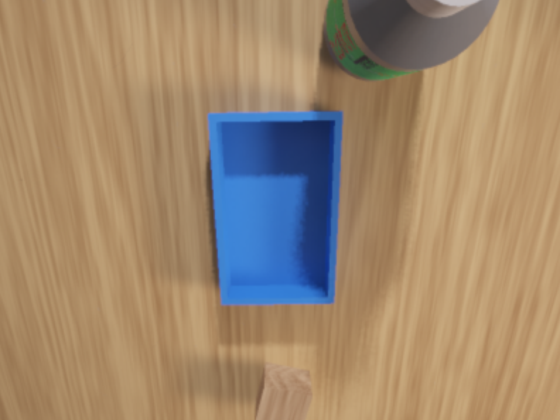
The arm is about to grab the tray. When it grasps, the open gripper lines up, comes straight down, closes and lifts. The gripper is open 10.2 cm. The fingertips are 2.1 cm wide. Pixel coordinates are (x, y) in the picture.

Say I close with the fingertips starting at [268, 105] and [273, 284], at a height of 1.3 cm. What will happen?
A finger hits the tray on the way in.
